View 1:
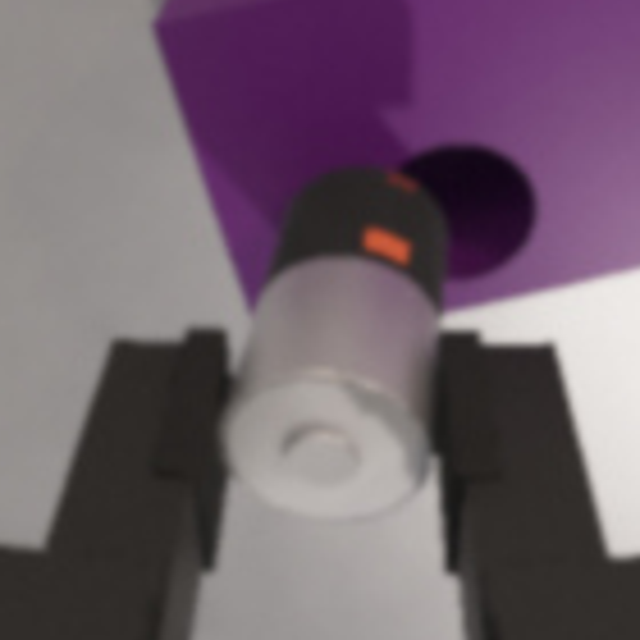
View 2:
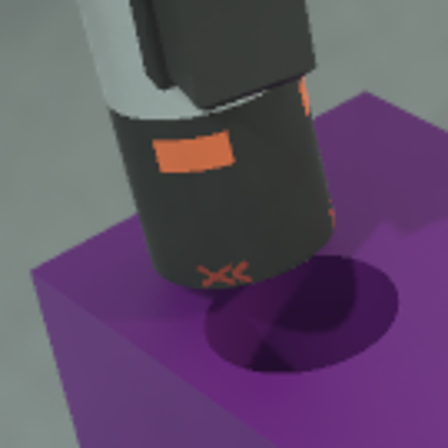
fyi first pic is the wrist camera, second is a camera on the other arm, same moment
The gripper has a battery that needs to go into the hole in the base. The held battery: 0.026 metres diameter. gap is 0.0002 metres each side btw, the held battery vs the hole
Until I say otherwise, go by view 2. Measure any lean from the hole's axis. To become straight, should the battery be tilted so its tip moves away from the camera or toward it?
It should be tilted so its tip moves away from the camera.
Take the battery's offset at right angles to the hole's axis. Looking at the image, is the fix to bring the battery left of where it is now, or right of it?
The fix is to bring it right.
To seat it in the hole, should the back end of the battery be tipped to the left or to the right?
right
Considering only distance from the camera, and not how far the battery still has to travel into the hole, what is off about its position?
It is too far from the camera
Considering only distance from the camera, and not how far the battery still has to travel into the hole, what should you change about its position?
Move it closer to the camera
